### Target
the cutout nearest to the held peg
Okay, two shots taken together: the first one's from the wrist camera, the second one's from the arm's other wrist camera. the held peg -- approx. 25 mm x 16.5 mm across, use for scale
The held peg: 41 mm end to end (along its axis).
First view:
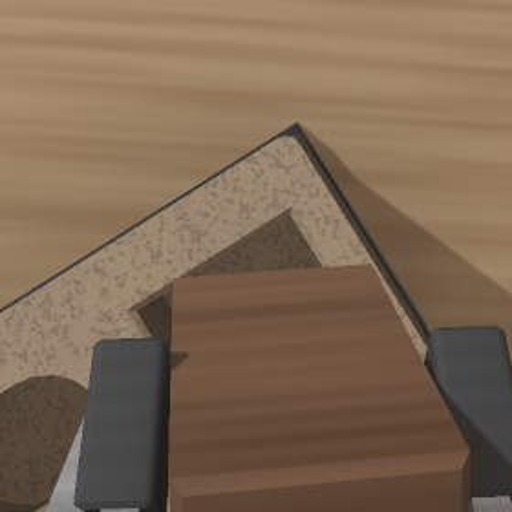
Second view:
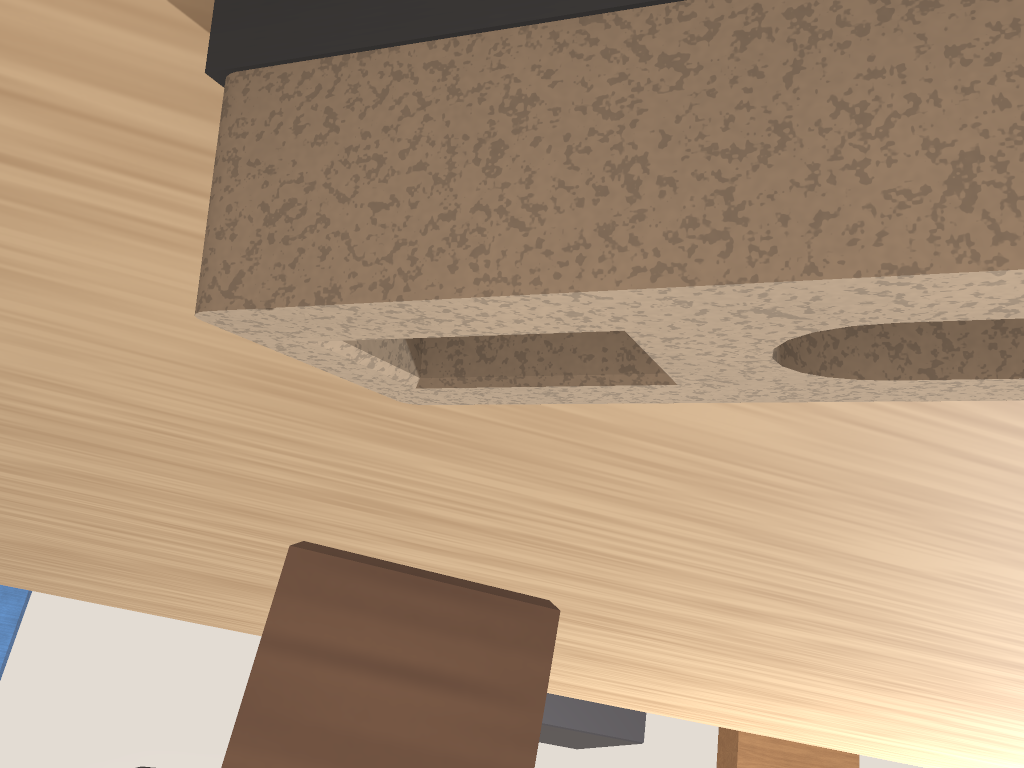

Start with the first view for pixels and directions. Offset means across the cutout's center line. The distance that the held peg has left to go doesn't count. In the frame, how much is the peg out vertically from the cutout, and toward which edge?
3.7 mm, toward the top edge
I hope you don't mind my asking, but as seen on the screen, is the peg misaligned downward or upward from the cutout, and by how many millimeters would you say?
Upward, 3.7 mm
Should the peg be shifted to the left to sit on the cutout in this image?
Yes
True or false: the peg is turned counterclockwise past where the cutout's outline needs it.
False
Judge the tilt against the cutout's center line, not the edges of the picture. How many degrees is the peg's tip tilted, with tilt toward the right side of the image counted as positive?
-10°
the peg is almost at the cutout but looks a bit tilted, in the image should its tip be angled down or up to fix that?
its tip should be angled down.
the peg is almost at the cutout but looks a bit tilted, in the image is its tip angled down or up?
its tip is angled up.
